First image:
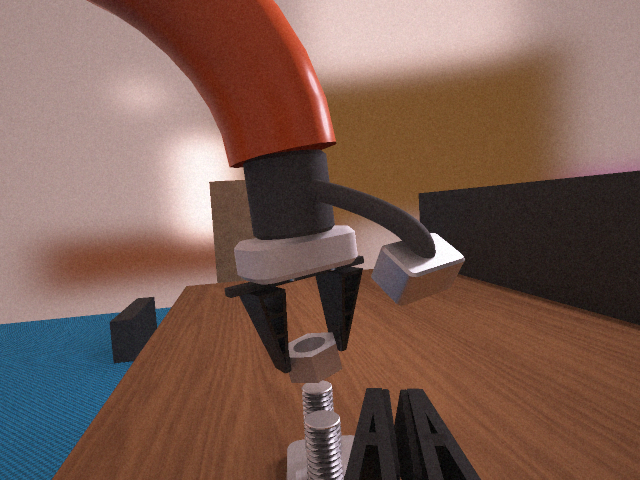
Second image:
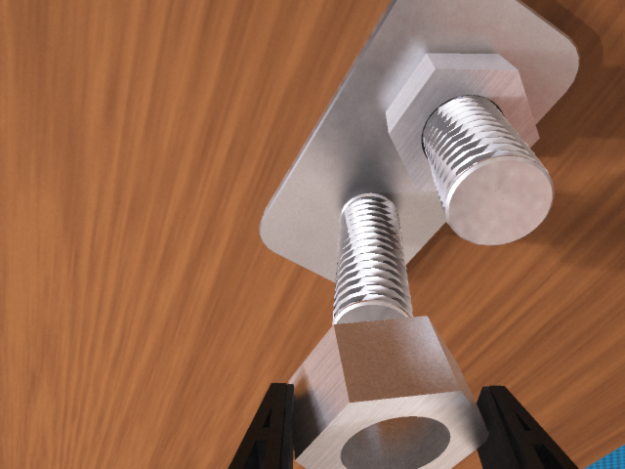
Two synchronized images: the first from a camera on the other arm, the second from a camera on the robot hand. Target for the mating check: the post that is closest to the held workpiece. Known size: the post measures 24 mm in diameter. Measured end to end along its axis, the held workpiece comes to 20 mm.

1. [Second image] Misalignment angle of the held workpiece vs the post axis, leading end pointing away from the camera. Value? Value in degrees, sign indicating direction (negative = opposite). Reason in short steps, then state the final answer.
If it were straight, the held workpiece would be seen about 52° from end-on
It's seen about 55° from end-on
Its rear end leans 55 - 52 = 3° away from the camera, so its leading end points towards the camera
=> -3
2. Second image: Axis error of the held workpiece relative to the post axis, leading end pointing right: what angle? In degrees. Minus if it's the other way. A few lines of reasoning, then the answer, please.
Leading end at x=374, y=371
20 mm back along its center line: x=395, y=446
If it were straight, that would be at x=376, y=446
The difference has a component of 18.5 px right
At about 4.6 px/mm, that's 18.5 / 4.6 = 4.0 mm
Its rear end leans asin(4.0 / 20) = 12° that way, so its leading end points left
=> -12
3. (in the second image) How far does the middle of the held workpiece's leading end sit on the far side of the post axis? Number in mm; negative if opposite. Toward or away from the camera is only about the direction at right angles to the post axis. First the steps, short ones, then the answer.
The second image: leading end at x=374, y=371, post at x=373, y=332
The first image: leading end at x=315, y=369, post at x=316, y=386
Let g be the gap along the axis, d the offset away from the second image's camera, and s the offset to the right in the second image
s ≈ 0.0 mm
In the second image it looks 9.6 mm out along the axis: 0.73 g + 0.68 d = 9.6
In the first image it looks 0.1 mm across the axis (right is positive): -0.61 d - 0.79 s = 0.1
Solving: g = 13.3 mm, d = -0.2 mm
=> -0.2
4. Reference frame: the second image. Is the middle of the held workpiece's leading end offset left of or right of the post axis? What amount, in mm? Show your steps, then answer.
Leading end at x=374, y=371, post at x=373, y=332
Gap along the axis ≈ 13.3 mm
Pushed straight on, it lands at x=373, y=332
Its miss has a component of 0.1 px right
Scale that way ≈ 3.56 px/mm
Offset = 0.1 / 3.56 = 0.0 mm
=> 0.0 mm
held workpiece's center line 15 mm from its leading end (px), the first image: x=311, y=351
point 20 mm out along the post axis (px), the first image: x=315, y=360
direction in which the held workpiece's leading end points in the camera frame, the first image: [0.24, 0.96, 0.17]
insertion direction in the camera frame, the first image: [0.06, 1.00, 0.08]
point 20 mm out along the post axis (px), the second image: x=374, y=394
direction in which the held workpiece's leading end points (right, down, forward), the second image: [-0.11, -0.58, 0.81]
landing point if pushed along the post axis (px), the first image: x=317, y=386
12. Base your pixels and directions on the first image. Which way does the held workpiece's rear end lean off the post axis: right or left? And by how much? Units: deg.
11 deg left
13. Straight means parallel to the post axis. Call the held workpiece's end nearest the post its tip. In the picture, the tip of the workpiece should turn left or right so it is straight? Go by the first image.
left
